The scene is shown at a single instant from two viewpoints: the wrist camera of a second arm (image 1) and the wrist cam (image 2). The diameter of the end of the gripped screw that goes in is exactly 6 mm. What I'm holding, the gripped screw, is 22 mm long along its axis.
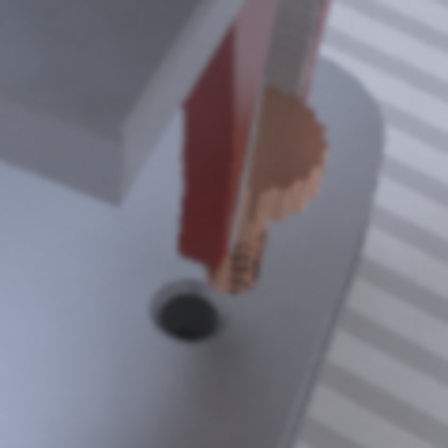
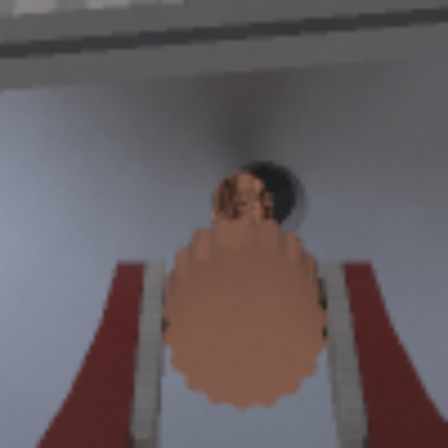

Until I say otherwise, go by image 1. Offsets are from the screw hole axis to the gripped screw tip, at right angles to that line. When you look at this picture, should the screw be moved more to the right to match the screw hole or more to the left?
left

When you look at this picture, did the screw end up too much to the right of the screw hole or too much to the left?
right

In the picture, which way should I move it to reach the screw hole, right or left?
left

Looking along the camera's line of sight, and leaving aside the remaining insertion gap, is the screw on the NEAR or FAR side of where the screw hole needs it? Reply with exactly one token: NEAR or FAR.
FAR

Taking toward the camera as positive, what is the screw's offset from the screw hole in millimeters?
-1.3 mm
